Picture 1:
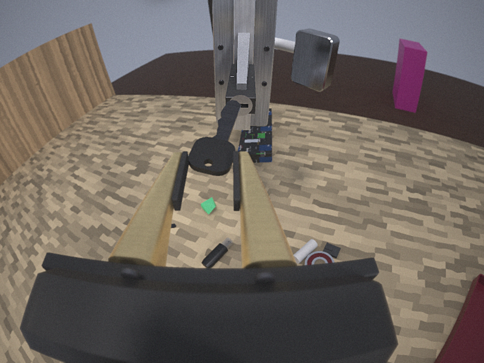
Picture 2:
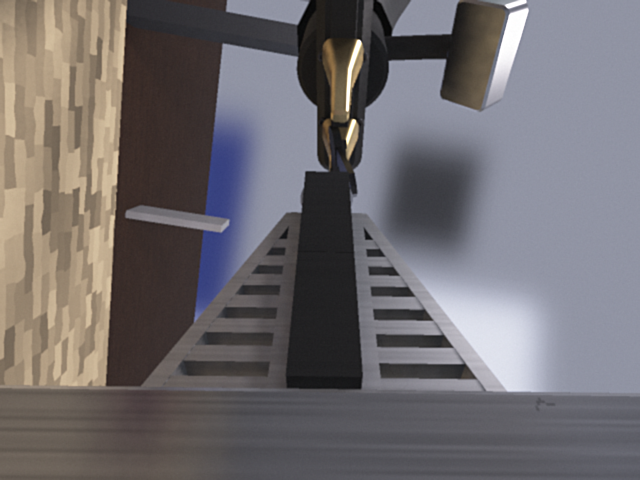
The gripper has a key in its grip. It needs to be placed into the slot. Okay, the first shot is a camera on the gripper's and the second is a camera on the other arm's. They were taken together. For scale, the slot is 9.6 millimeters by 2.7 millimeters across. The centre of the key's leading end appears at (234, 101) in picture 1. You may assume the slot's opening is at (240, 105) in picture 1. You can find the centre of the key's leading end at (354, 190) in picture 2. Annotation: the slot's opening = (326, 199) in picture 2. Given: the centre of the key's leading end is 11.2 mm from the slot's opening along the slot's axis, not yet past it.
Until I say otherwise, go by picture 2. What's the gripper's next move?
Swing the key's tail end 7.0° right and 9.8° closer to the camera, pivoting on its tip. Turn it 5.8° counterclockwise, as seen from its tail end. Shift the key 8.2 mm left and 3.9 mm closer to the camera. Then push it straight in.

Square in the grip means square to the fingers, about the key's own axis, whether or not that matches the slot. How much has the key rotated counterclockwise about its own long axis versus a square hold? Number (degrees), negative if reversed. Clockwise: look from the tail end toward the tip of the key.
-4.7
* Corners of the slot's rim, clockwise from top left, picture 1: (232, 103), (248, 104), (248, 107), (232, 107)
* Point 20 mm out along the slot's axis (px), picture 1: (239, 122)
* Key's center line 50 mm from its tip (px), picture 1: (207, 166)
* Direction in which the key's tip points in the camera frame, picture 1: [0.22, -0.75, 0.62]
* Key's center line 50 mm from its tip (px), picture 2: (334, 147)
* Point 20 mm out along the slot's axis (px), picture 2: (327, 166)
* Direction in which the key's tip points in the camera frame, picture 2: [0.11, 0.46, -0.88]
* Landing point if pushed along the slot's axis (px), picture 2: (355, 210)
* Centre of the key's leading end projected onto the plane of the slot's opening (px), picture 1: (235, 93)

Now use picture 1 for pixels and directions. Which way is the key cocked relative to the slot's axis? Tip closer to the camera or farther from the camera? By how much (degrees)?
Closer, 7.1°

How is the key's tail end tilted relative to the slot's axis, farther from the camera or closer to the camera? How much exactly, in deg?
Farther, 7.1°
